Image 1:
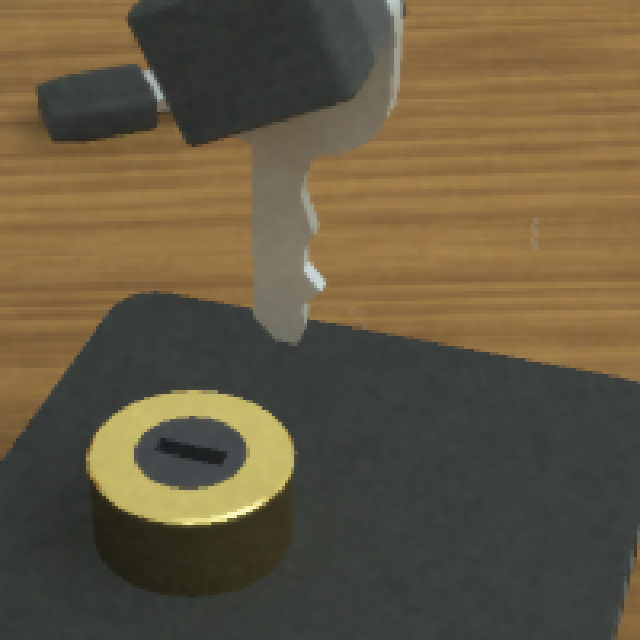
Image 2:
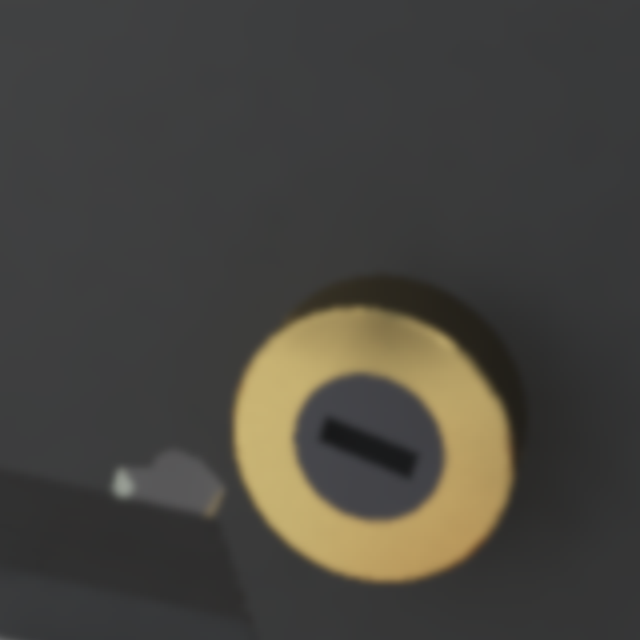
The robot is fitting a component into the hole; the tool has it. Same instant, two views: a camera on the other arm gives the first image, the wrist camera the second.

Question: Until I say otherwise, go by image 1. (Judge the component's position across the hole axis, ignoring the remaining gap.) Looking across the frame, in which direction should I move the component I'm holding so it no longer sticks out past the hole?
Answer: To the left.

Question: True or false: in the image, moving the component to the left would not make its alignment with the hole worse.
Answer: True
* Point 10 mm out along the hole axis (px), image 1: (188, 388)
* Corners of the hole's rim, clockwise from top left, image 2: (326, 414), (419, 453), (411, 480), (317, 441)
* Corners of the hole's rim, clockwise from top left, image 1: (160, 438), (228, 452), (221, 466), (152, 451)
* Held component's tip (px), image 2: (183, 464)
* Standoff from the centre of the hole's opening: 20.6 mm
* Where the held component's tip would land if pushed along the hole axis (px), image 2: (240, 391)
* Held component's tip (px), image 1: (289, 337)
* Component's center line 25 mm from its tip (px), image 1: (292, 142)

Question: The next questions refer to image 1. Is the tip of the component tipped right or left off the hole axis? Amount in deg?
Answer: 0°
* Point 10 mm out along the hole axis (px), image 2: (347, 484)
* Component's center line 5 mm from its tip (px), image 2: (168, 485)

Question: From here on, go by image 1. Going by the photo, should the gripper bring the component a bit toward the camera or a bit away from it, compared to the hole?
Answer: A bit away from the camera, 4.6 mm.

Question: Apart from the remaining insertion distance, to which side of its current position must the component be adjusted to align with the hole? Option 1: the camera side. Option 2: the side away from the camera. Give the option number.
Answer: 2
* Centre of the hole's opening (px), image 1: (190, 452)
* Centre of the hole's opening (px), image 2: (368, 447)
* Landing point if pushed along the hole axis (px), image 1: (287, 474)
